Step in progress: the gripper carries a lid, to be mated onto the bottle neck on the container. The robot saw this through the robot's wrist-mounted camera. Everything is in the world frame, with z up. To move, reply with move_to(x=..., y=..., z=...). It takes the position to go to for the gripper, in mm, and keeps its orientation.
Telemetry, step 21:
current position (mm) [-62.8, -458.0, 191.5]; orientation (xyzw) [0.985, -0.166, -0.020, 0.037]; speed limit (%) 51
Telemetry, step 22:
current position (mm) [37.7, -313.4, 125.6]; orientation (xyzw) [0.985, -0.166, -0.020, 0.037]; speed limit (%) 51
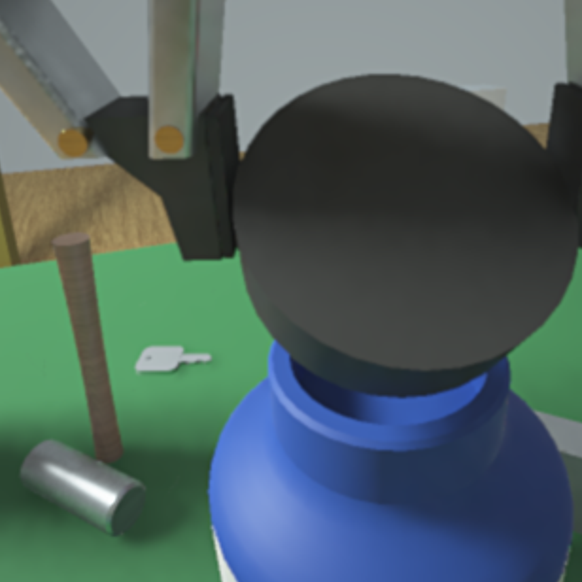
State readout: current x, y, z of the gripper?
[37.7, -313.4, 125.6]
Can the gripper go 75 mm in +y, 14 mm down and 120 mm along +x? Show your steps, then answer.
Now at [37.7, -313.4, 125.6]
Move by [120.0, 75.0, -14.0]
x: 37.7 + 120.0 = 157.7
y: -313.4 + 75.0 = -238.4
z: 125.6 - 14.0 = 111.6
=> move_to(x=157.7, y=-238.4, z=111.6)
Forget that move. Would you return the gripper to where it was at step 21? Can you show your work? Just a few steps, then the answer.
Now at [37.7, -313.4, 125.6]
Move by [-100.5, -144.6, 65.9]
x: 37.7 - 100.5 = -62.8
y: -313.4 - 144.6 = -458.0
z: 125.6 + 65.9 = 191.5
=> move_to(x=-62.8, y=-458.0, z=191.5)
